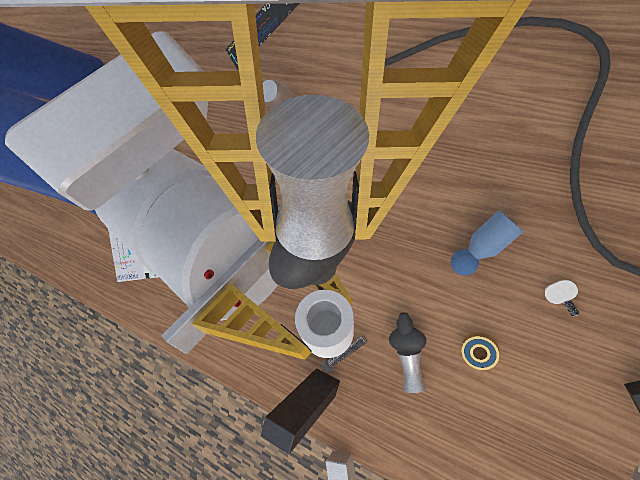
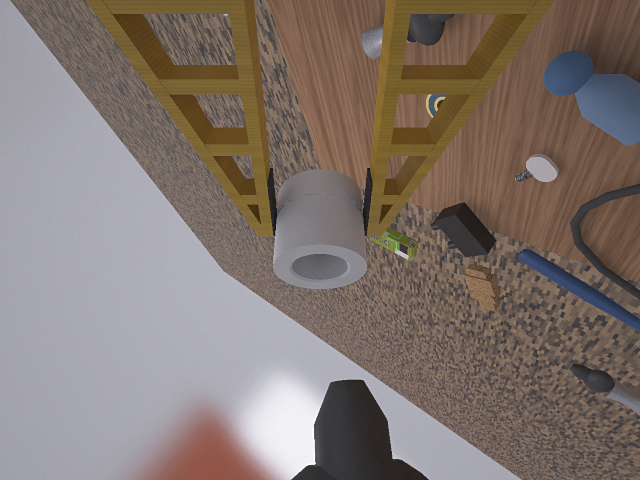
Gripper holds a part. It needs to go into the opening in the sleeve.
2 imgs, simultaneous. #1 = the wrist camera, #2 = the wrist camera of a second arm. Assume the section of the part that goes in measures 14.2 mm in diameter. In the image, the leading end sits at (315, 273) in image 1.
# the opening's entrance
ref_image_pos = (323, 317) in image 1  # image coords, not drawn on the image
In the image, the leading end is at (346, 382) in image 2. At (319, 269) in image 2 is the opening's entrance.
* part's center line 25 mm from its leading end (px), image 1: (315, 240)
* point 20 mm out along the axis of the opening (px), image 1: (319, 302)
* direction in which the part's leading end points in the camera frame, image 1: [0.00, 0.47, 0.88]
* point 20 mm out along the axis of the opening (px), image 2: (319, 347)
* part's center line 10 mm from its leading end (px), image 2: (351, 438)
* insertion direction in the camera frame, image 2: [0.00, -0.84, 0.54]
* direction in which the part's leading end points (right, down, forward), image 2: [-0.06, -0.87, 0.48]
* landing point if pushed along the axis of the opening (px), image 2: (342, 258)
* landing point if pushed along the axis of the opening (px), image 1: (322, 299)
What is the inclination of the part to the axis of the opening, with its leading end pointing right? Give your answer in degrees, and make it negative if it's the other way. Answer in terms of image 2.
-3
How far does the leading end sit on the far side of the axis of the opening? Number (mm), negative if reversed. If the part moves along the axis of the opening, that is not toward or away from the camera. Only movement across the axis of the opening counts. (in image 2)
-5
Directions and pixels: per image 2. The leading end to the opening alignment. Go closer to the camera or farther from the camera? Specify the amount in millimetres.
5 mm farther
